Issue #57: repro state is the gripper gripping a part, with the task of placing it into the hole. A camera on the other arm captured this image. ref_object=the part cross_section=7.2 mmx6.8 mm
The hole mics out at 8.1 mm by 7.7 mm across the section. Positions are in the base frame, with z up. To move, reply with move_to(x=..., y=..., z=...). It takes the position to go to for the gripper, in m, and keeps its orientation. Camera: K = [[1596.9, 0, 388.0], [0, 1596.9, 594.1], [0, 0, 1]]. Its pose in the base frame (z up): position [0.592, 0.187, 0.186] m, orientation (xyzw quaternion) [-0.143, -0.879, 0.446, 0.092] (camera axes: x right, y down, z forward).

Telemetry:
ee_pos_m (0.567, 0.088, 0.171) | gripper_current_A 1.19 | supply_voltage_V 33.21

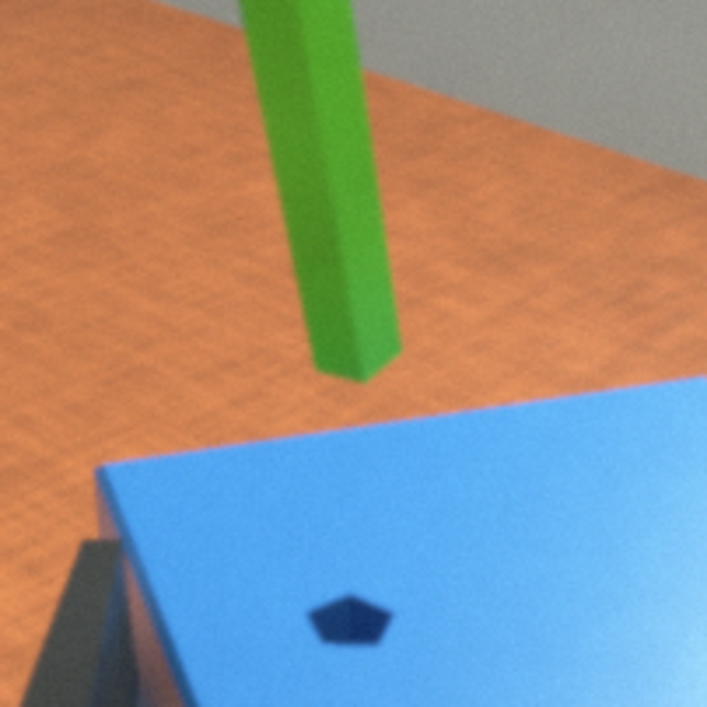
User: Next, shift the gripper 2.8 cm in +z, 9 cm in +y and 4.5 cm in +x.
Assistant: move_to(x=0.612, y=0.178, z=0.199)
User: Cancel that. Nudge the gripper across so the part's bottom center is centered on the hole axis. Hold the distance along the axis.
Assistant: move_to(x=0.567, y=0.088, z=0.171)
